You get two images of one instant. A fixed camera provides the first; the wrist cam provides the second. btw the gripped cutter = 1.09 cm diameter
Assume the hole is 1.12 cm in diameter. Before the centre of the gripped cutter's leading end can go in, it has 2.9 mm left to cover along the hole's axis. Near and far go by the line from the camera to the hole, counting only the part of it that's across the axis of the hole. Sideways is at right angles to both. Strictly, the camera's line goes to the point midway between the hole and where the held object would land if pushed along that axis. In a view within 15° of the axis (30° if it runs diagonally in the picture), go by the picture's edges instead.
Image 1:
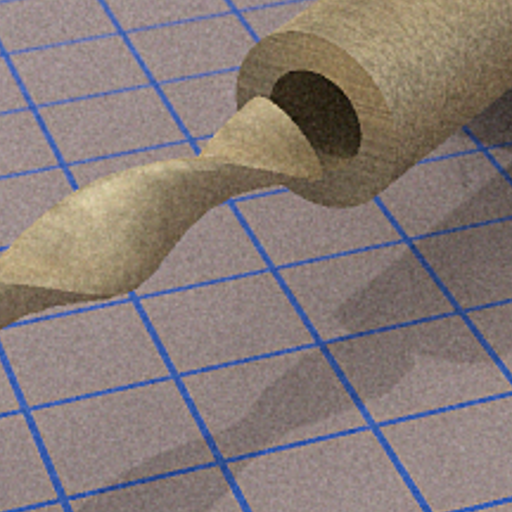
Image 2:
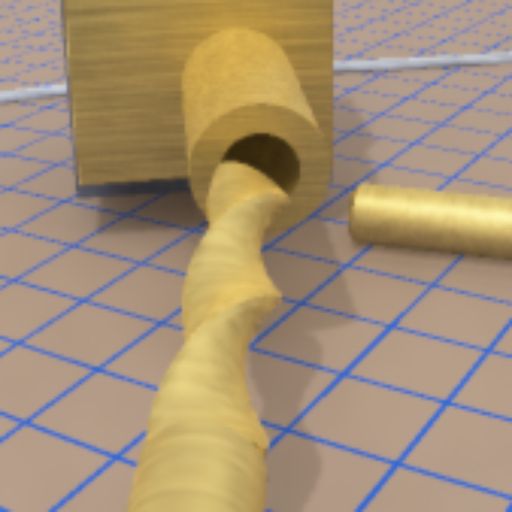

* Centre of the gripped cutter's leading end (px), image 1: (287, 138)
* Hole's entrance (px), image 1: (314, 120)
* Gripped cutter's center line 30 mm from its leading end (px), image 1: (64, 262)
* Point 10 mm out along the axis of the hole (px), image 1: (257, 163)
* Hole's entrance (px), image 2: (259, 171)
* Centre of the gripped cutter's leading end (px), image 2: (251, 186)
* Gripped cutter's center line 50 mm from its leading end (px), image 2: (216, 386)
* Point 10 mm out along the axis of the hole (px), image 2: (266, 198)
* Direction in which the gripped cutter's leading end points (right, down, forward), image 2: [0.00, -0.47, 0.88]
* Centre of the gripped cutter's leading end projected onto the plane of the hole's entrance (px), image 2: (249, 178)
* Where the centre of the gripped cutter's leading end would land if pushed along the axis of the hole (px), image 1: (303, 125)
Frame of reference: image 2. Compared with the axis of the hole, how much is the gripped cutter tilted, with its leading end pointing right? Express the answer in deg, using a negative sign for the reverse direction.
8.3
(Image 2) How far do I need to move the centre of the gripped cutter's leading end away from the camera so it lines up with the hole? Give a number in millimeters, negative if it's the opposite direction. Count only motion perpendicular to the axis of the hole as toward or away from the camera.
-0.7
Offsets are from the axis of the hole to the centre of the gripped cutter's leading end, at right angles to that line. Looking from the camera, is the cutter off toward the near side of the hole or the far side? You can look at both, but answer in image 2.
Far side
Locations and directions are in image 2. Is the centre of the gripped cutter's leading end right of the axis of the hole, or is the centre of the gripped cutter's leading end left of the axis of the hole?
Left
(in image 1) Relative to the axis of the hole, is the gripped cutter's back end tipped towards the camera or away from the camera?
Away
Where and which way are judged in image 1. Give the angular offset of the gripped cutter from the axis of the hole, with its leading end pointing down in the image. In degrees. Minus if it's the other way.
5.5
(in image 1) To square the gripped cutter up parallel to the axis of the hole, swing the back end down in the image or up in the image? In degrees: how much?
Down, 5.5°
